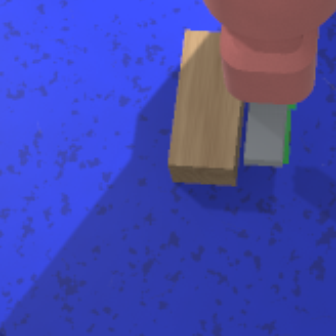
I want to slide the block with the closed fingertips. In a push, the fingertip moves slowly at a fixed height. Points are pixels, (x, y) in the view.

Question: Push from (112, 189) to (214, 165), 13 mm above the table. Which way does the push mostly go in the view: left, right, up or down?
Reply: right

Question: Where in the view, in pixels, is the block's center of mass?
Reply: (210, 107)

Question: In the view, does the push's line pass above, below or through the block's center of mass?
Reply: Below it

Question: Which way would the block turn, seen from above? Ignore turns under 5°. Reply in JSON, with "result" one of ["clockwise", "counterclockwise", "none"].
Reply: {"result": "counterclockwise"}
